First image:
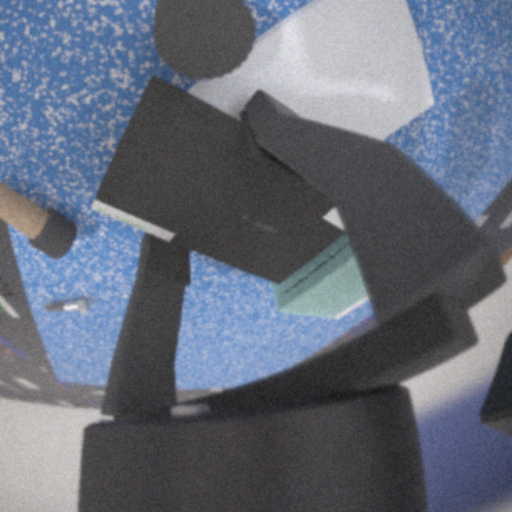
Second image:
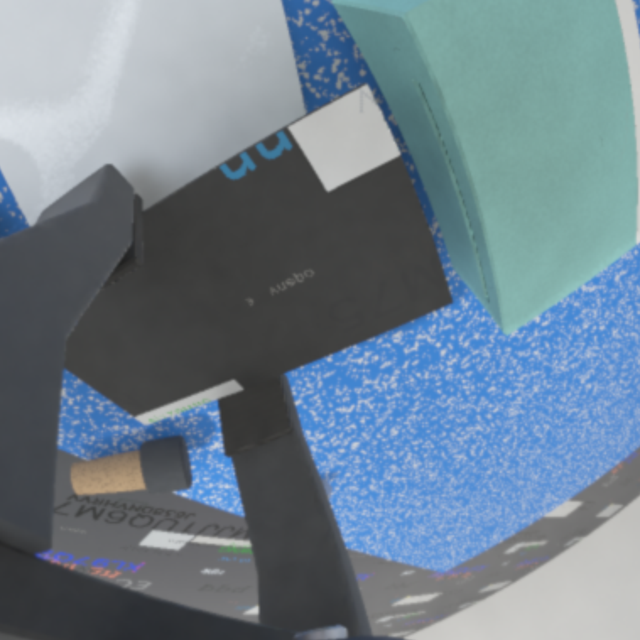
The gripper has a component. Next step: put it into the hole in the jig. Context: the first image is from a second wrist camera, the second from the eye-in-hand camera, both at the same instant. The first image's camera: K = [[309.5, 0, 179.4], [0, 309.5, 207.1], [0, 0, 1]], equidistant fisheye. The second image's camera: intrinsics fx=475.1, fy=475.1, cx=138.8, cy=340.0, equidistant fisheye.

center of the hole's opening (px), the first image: [325, 260]
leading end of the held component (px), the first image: [322, 250]
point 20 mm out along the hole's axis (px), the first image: [293, 251]
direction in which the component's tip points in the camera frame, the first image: [0.88, 0.40, 0.26]
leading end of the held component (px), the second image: [423, 210]
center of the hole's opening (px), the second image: [463, 208]
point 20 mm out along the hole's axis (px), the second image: [379, 260]
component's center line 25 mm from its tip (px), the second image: [305, 267]
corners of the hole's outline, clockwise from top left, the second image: [416, 87], [421, 89], [487, 298], [484, 294]
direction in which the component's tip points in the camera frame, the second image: [0.77, -0.37, -0.52]
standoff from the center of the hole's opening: 8.4 mm
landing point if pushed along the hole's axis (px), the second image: [458, 188]
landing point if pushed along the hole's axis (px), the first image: [334, 254]
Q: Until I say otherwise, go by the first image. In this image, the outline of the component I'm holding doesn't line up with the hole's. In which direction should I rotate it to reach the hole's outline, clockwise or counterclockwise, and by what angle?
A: Counterclockwise, 2°.
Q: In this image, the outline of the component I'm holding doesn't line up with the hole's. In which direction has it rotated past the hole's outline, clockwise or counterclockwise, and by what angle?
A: Clockwise, 2°.
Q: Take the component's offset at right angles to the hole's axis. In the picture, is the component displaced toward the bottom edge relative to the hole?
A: No
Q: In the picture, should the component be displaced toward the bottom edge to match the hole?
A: Yes
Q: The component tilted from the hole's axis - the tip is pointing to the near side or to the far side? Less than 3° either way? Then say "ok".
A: near side
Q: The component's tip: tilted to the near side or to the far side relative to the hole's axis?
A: near side
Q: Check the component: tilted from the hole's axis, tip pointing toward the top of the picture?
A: no
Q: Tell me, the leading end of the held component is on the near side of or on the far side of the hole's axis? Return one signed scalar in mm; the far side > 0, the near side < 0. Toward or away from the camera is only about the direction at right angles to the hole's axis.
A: -4.1
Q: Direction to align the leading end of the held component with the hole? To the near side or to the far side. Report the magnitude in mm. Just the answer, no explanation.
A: 4.1 mm to the far side
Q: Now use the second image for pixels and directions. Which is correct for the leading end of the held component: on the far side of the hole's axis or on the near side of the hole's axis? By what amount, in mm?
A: 4.1 mm to the near side
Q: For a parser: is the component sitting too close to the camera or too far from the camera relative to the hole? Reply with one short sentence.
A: It is too close to the camera.
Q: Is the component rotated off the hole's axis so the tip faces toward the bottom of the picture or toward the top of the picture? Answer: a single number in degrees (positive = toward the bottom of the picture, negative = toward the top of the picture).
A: 6
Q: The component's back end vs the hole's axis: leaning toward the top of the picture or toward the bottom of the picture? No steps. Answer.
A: up
